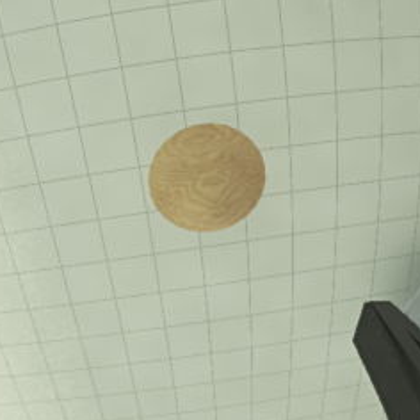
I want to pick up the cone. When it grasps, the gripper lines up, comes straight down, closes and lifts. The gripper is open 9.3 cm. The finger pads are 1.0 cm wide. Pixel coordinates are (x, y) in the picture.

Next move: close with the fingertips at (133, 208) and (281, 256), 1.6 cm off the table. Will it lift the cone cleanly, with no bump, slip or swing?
No
